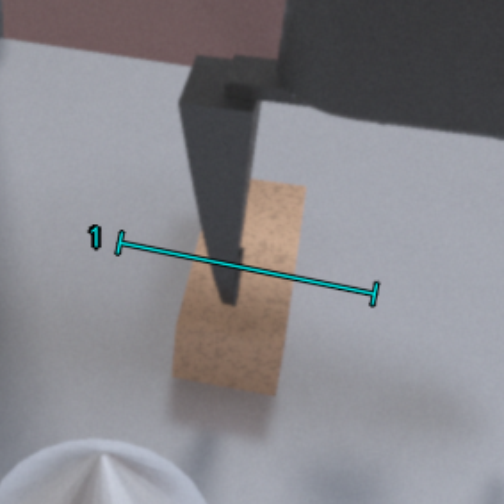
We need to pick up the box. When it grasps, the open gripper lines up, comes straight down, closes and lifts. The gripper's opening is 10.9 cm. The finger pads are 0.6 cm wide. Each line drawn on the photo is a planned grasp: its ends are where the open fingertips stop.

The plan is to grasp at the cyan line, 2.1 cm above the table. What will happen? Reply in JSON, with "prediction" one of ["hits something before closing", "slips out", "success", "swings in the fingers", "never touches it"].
{"prediction": "success"}
